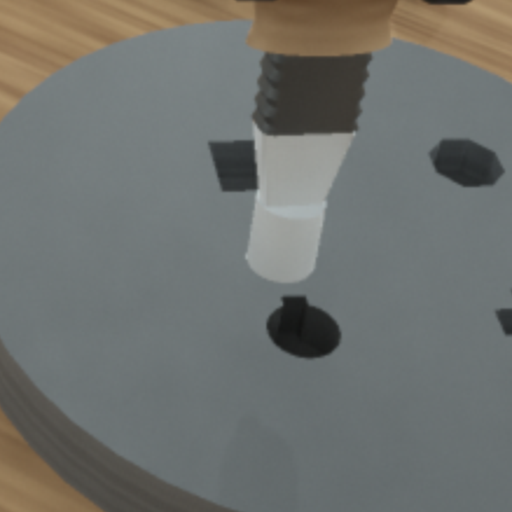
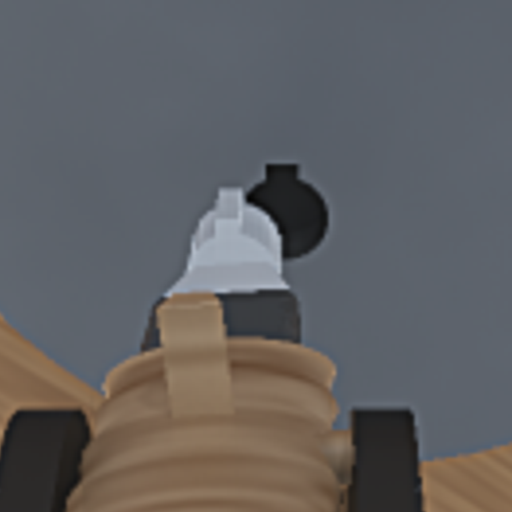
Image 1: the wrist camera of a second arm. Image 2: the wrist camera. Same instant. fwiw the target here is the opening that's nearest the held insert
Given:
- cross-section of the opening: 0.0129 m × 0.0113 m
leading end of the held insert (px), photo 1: (280, 263)
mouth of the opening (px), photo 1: (303, 330)
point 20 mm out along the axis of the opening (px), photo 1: (328, 232)
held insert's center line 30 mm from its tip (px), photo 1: (311, 83)
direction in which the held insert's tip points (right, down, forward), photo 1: [-0.13, 0.85, 0.51]
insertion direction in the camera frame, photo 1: [-0.15, 0.77, 0.62]
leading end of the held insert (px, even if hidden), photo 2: (237, 244)
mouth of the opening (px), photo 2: (283, 219)
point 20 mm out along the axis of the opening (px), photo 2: (281, 298)
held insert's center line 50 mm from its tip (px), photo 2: (209, 454)
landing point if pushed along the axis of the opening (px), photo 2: (241, 201)
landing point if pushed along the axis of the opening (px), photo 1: (267, 319)
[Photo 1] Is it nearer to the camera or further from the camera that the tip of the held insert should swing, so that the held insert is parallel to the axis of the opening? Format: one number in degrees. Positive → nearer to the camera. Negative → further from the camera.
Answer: -7.2
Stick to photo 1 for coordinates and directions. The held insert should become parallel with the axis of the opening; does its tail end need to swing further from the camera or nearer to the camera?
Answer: nearer
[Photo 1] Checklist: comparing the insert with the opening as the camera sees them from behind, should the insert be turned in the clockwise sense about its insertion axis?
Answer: Yes
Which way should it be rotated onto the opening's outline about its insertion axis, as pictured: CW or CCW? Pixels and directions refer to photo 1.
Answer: CW
